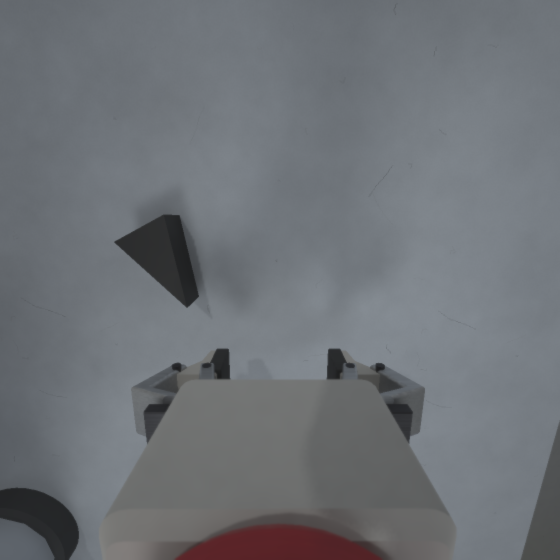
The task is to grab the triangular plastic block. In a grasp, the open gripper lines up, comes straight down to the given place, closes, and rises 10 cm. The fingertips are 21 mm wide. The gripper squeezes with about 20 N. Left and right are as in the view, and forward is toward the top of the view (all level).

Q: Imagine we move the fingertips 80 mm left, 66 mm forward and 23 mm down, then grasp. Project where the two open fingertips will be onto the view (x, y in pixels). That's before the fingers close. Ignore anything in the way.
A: (101, 250) and (194, 250)

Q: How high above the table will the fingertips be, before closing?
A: 24 mm

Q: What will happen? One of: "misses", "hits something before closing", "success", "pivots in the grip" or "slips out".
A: success

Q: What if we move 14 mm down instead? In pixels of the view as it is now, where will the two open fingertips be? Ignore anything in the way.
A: (233, 355) and (323, 355)

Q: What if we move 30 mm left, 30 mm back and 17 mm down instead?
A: (190, 394) and (275, 394)
